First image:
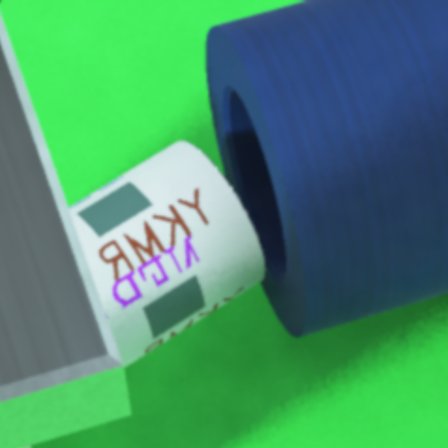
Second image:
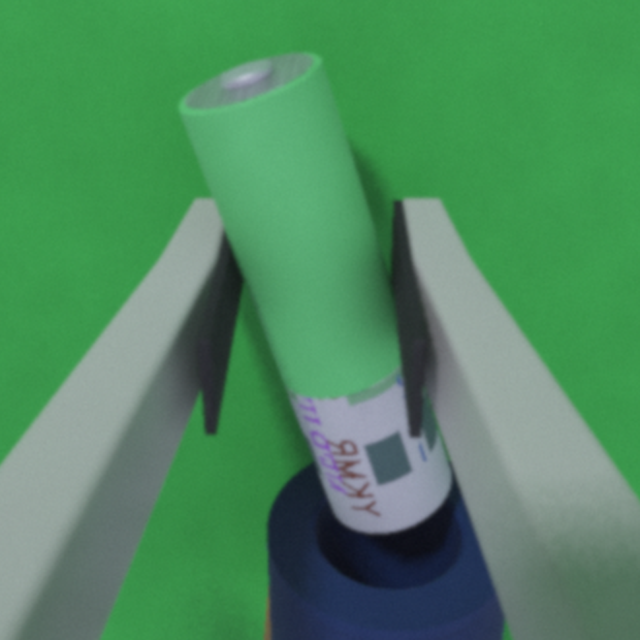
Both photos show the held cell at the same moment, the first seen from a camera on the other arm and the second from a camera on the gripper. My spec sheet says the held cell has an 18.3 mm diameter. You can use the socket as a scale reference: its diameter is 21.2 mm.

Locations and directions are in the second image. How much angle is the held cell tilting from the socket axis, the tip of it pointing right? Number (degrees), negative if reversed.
17

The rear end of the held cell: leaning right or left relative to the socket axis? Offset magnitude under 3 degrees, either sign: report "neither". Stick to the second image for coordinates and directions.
Left

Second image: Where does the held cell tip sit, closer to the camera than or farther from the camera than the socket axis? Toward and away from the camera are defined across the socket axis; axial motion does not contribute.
Farther

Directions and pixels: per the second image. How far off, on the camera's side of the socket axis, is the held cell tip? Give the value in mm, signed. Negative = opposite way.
-4.1
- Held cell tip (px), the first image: (221, 211)
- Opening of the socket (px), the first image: (253, 185)
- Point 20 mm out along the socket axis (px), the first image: (83, 234)
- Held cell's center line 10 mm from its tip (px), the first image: (149, 255)
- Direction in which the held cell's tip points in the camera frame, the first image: [0.81, -0.55, 0.20]
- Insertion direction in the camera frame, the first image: [0.95, -0.30, 0.13]
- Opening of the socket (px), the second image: (388, 527)
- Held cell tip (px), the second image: (390, 487)
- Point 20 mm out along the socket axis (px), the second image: (392, 416)
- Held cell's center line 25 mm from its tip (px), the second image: (342, 349)
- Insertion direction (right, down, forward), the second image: [0.02, 0.91, 0.42]
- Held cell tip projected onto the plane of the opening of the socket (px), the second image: (390, 507)
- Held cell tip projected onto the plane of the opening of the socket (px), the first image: (252, 202)
